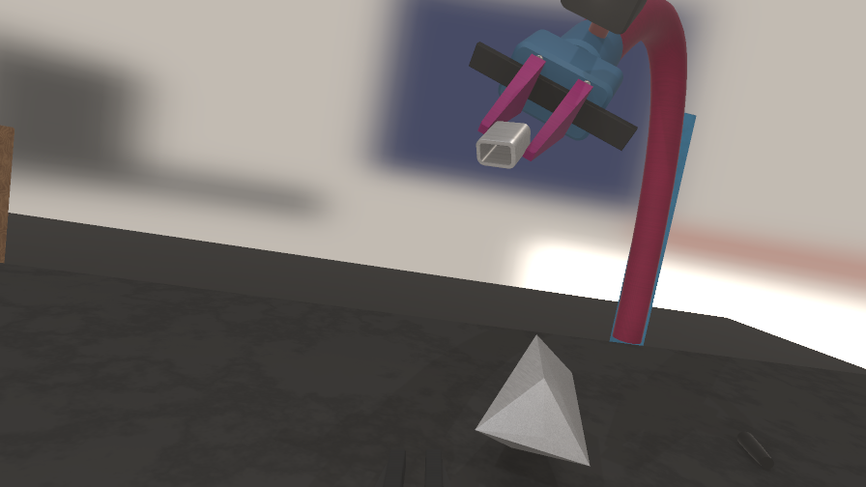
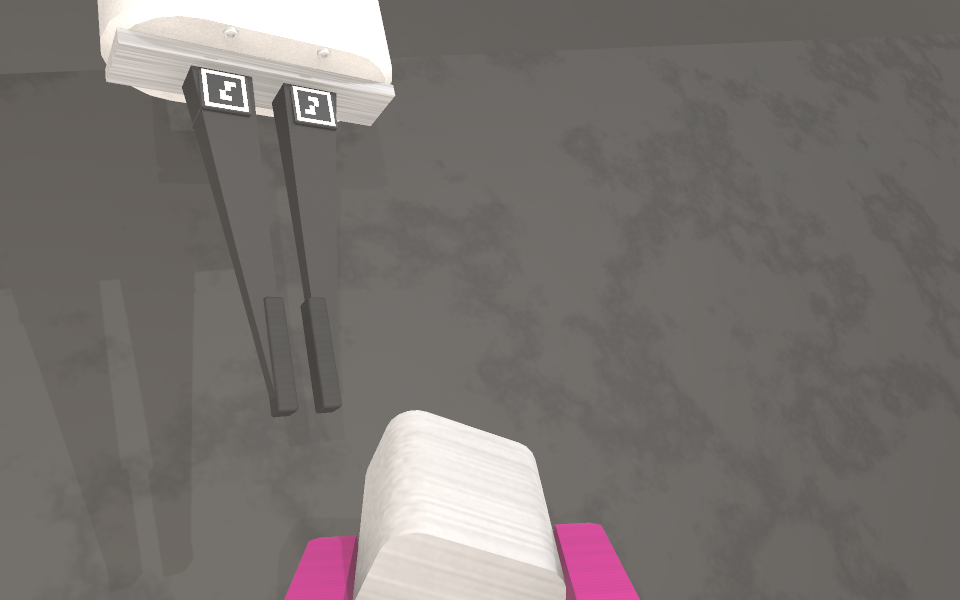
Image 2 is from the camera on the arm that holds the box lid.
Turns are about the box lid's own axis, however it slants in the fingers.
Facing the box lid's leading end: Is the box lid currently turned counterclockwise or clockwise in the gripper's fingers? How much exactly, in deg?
Counterclockwise, 25°

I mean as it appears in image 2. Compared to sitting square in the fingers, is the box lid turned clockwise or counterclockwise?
Clockwise

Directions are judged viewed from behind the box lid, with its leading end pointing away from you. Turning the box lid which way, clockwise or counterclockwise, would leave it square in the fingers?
Counterclockwise

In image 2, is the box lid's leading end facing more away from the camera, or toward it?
Away

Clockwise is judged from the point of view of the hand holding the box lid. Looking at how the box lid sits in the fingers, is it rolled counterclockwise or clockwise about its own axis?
Clockwise
